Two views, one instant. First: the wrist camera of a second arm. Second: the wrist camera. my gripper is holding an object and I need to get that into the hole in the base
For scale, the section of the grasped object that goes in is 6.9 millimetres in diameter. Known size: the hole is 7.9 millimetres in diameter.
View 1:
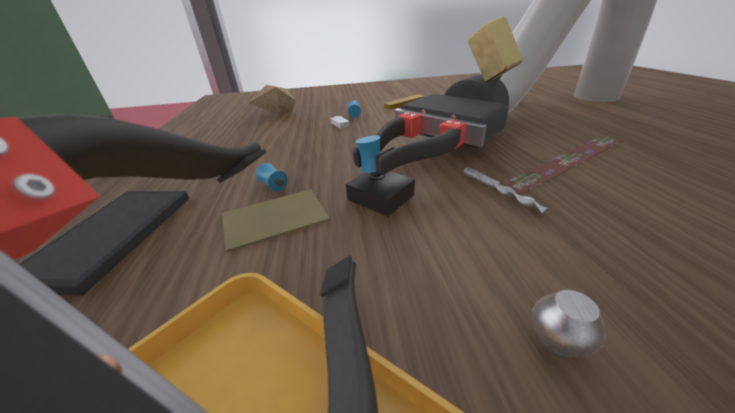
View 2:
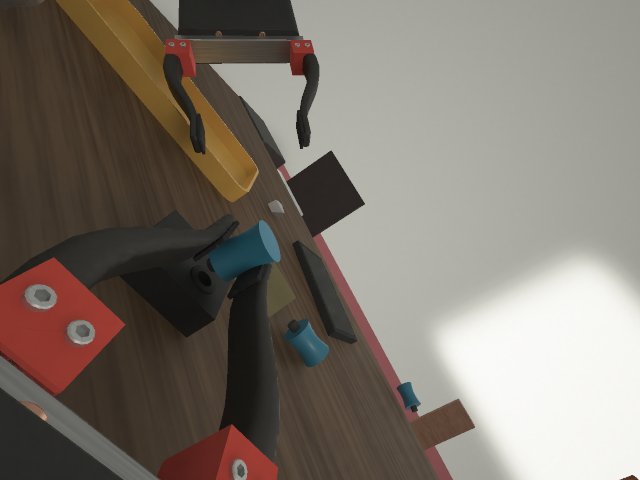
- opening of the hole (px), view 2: (204, 278)

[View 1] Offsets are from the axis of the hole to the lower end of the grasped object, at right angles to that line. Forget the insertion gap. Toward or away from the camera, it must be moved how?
Away from the camera

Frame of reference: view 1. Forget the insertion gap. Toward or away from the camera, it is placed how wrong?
Too much toward the camera
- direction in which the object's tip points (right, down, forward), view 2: [-0.91, 0.38, 0.15]
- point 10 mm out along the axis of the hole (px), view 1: (376, 164)
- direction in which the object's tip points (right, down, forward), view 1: [0.17, 0.88, 0.44]

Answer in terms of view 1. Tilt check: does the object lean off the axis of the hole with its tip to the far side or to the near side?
near side

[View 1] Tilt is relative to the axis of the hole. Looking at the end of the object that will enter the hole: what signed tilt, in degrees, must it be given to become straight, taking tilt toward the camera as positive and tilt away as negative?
-7°
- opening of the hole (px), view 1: (376, 174)
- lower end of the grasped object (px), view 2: (211, 265)
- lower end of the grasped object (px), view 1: (374, 174)
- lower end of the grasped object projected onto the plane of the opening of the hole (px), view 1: (374, 177)
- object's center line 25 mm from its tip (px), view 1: (368, 145)
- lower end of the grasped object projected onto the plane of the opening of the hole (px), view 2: (205, 269)
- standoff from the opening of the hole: 3 mm

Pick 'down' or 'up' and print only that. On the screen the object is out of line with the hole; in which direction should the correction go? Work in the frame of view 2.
down

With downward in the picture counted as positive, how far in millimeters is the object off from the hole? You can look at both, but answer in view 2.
-3 mm
